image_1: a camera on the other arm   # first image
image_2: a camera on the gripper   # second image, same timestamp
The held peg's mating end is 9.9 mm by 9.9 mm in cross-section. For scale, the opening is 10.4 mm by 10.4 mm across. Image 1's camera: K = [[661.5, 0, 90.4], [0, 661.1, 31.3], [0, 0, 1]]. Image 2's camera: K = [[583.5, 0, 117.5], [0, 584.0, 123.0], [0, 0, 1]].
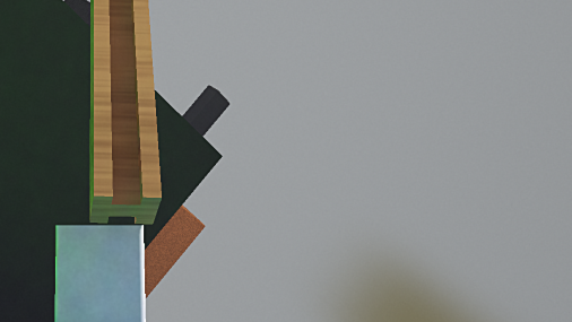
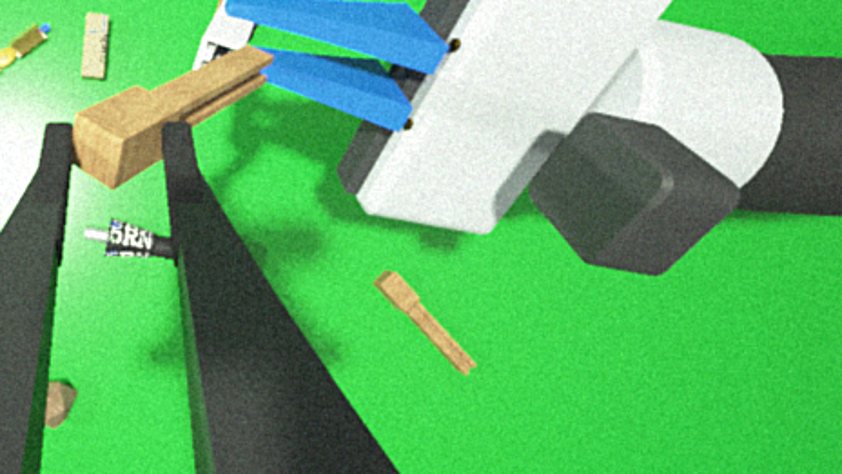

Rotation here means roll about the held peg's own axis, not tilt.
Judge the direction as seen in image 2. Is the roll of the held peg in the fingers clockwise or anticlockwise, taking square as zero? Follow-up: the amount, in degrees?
12° clockwise
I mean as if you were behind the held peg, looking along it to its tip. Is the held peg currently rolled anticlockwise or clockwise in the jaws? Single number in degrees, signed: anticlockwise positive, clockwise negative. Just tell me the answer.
-12
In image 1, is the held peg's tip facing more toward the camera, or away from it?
toward
